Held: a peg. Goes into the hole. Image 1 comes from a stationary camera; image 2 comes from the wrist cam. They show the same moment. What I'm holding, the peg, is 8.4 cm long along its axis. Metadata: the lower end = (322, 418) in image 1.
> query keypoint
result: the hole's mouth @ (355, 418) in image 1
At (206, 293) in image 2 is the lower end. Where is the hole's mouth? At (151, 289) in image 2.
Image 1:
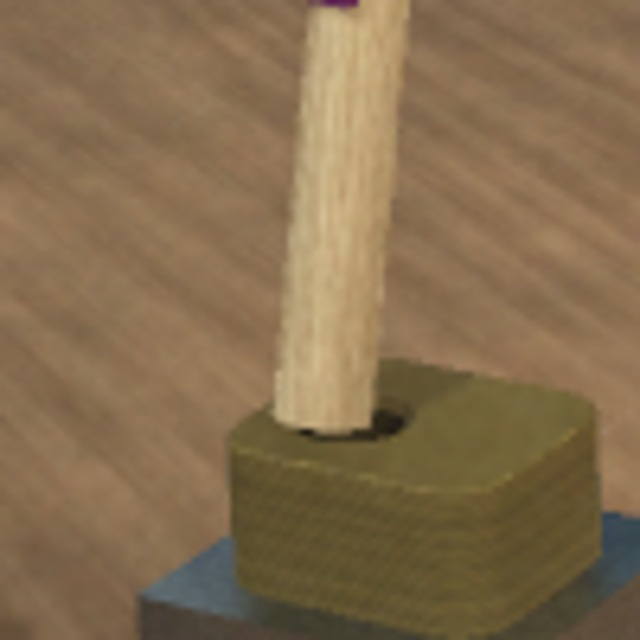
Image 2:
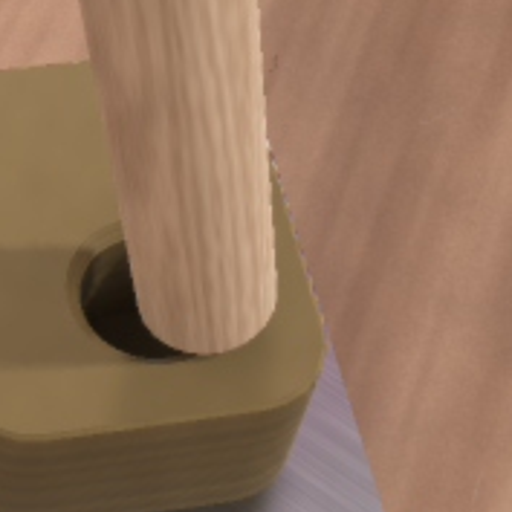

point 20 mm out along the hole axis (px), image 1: (349, 307)
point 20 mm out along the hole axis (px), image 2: (171, 195)
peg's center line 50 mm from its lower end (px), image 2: (171, 27)
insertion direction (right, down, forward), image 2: [-0.03, 0.54, 0.84]
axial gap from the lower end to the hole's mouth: 1.8 mm
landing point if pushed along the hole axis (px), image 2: (204, 300)
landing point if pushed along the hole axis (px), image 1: (323, 428)
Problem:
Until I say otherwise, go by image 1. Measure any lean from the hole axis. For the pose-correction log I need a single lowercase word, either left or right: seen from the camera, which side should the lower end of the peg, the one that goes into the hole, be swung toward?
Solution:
right
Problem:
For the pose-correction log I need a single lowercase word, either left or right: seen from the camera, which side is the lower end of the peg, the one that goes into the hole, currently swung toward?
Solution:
left
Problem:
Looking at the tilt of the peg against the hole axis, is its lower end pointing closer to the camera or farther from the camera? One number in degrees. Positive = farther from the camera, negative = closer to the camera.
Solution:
-8.2
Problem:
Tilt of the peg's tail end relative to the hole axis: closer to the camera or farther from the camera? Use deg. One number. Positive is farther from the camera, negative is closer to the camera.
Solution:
8.2
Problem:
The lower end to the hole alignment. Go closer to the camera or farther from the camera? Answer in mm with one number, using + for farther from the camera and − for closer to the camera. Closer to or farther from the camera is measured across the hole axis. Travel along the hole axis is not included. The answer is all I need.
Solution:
3.4
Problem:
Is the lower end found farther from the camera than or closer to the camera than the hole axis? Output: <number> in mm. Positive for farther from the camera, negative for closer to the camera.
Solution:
-3.4
